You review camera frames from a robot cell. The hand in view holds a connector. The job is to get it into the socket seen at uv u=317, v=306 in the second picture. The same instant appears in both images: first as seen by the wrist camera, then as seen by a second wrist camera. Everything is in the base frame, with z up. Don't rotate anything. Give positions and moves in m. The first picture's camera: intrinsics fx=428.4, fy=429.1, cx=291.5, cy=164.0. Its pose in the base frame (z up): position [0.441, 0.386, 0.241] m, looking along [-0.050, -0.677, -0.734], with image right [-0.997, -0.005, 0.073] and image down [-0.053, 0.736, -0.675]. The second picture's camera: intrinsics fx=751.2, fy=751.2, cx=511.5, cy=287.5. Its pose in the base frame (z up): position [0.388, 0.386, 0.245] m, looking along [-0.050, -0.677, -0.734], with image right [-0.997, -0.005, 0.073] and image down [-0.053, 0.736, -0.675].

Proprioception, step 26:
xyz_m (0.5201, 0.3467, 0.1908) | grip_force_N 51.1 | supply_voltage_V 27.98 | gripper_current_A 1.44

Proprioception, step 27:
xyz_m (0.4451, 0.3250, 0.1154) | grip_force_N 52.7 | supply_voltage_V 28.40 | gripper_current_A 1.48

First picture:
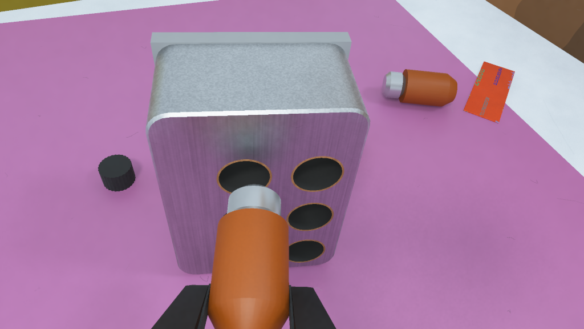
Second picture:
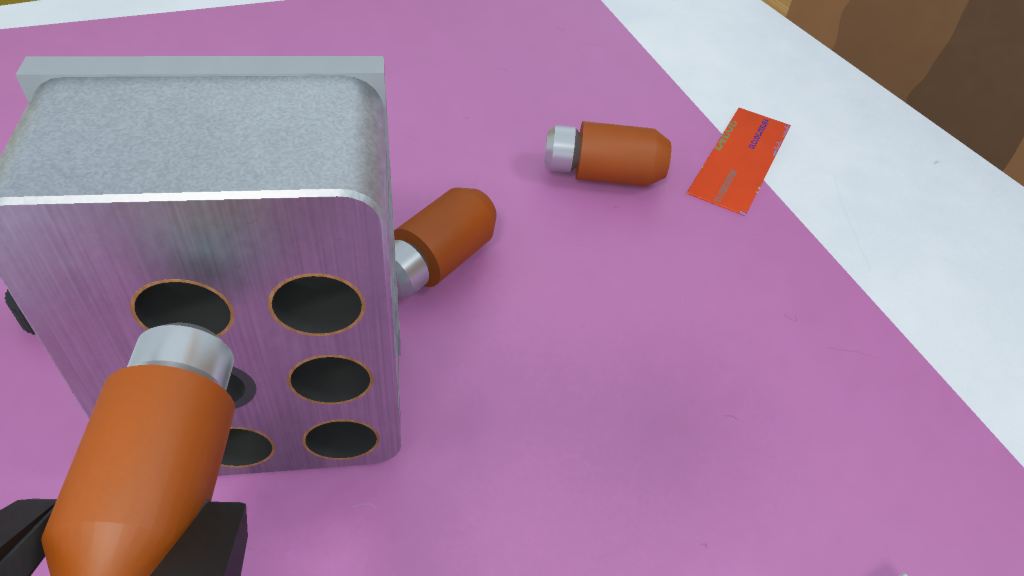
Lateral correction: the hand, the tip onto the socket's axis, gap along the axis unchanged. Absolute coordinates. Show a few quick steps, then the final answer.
Now at (0.4451, 0.3250, 0.1154)
Move by (-0.0248, -0.0033, -0.0019)
x: 0.4451 - 0.0248 = 0.4203
y: 0.3250 - 0.0033 = 0.3217
z: 0.1154 - 0.0019 = 0.1135
Answer: (0.4203, 0.3217, 0.1135)

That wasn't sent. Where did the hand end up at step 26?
(0.5201, 0.3467, 0.1908)

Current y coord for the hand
0.3250
